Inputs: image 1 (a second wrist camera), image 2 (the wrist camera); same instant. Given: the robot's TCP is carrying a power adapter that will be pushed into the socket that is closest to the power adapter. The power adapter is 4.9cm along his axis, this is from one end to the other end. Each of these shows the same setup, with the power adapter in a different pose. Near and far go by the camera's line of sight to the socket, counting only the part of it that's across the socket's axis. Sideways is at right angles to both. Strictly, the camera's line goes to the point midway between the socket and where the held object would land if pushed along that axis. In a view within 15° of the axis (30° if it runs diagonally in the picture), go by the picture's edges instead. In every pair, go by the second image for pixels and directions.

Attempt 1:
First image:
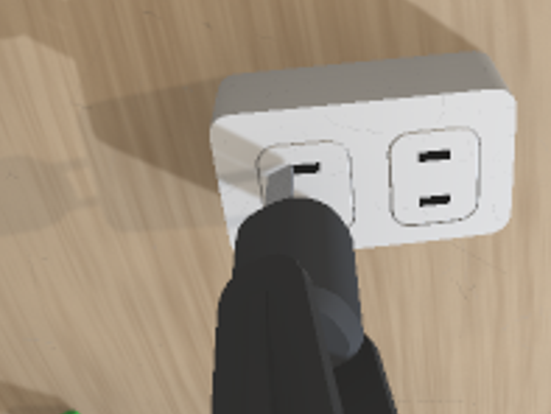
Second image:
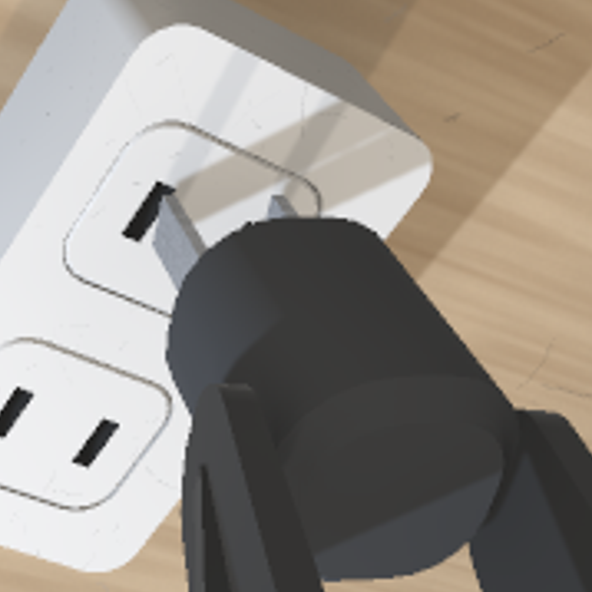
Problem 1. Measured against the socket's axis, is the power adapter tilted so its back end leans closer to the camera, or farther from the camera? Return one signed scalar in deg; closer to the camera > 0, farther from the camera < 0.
0
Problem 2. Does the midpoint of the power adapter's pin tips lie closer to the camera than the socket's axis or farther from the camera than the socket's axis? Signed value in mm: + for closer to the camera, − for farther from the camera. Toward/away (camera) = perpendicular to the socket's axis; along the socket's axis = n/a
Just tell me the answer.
+0.4
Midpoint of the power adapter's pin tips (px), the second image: (216, 218)
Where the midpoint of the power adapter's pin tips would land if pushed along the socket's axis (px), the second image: (214, 214)

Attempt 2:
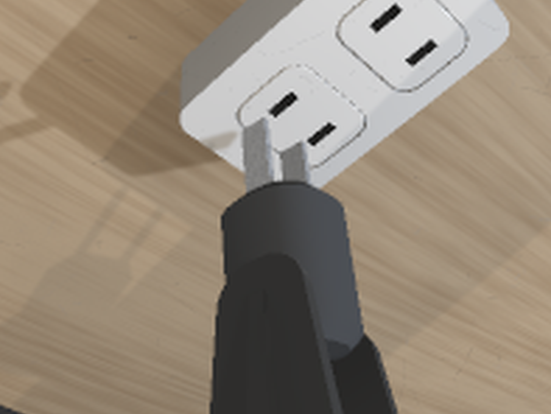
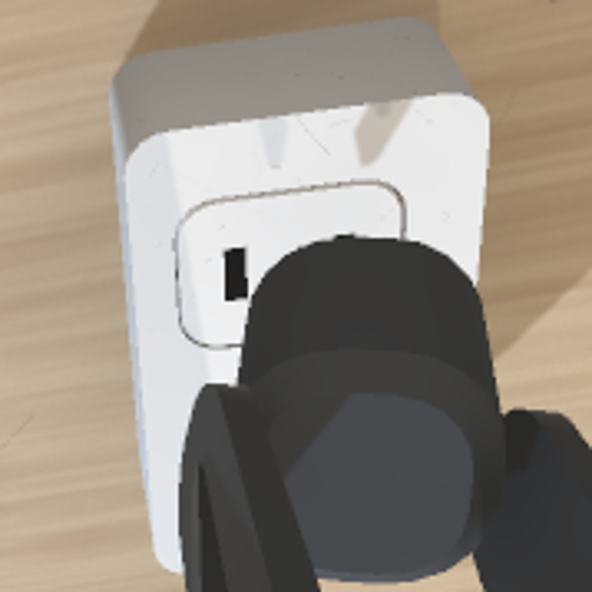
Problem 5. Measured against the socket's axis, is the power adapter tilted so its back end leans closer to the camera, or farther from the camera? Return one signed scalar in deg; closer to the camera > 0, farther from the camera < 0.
+14
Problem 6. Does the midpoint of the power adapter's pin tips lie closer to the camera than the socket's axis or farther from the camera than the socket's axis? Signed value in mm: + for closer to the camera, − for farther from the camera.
+1.5
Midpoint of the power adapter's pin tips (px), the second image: (361, 271)
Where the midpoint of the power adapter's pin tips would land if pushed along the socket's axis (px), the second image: (346, 235)

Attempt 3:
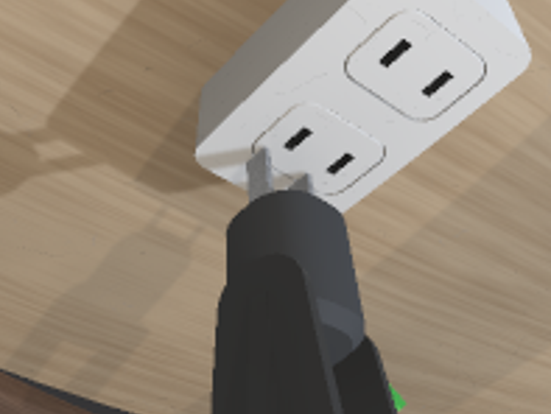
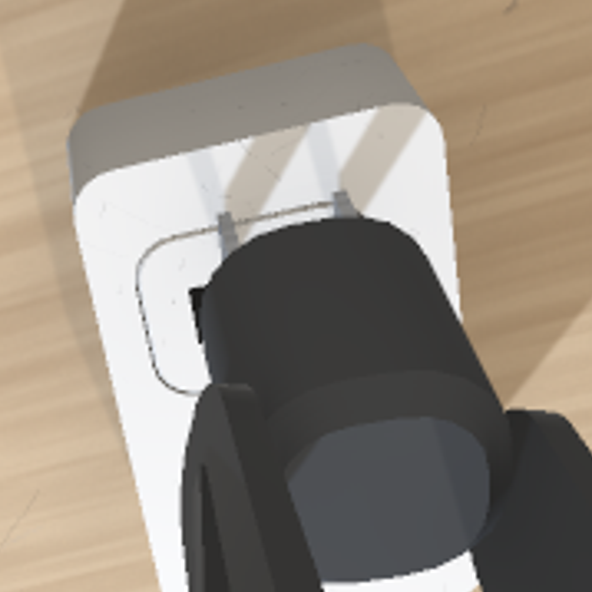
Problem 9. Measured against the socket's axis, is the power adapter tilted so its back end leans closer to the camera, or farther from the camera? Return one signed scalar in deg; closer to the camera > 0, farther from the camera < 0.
-5
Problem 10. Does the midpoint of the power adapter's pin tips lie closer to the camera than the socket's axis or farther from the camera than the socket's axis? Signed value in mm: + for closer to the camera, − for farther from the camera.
+8.6
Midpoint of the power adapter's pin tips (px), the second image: (282, 224)
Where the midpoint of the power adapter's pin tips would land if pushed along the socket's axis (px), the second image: (281, 223)
